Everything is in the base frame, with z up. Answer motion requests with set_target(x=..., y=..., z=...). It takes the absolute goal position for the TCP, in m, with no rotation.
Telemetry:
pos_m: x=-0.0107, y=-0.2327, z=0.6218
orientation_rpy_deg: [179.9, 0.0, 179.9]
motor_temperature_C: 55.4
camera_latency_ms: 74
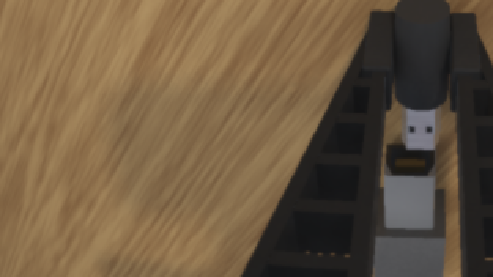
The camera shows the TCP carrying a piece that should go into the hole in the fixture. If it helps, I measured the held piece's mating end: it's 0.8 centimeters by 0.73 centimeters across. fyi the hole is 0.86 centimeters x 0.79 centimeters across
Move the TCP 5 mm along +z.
set_target(x=-0.0107, y=-0.2327, z=0.6268)
